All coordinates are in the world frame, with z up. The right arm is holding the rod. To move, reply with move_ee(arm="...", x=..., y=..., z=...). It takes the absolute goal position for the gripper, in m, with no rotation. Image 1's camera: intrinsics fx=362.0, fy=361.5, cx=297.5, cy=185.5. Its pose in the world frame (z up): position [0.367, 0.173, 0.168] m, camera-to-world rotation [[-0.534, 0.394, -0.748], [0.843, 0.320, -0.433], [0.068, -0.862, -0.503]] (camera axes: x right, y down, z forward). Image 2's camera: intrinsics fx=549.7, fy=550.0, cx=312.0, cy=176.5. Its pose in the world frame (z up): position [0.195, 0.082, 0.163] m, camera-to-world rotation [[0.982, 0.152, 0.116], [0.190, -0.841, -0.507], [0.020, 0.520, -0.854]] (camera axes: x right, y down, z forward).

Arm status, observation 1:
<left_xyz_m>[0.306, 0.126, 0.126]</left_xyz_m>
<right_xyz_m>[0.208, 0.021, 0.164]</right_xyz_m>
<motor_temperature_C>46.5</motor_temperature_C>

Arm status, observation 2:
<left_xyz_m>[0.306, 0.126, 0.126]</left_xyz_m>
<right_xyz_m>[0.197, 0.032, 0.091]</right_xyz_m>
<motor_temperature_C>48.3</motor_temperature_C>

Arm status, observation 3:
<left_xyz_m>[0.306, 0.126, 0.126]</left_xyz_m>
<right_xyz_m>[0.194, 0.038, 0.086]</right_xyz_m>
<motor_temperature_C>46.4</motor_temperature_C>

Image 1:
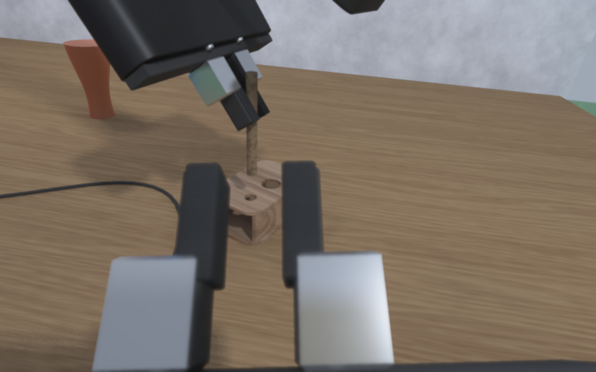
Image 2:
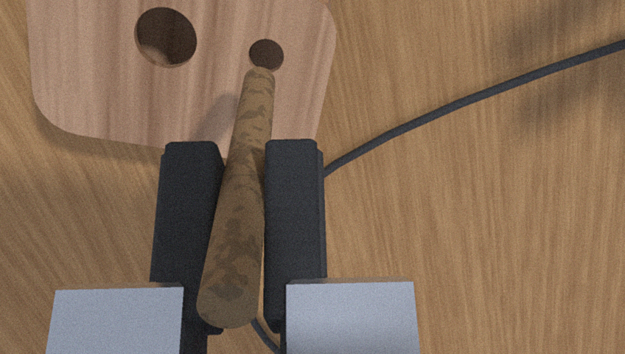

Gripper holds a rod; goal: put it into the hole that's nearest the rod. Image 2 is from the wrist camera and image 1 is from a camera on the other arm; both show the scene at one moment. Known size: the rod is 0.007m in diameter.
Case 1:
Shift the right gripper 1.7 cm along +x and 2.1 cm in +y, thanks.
move_ee(arm="right", x=0.211, y=0.059, z=0.086)
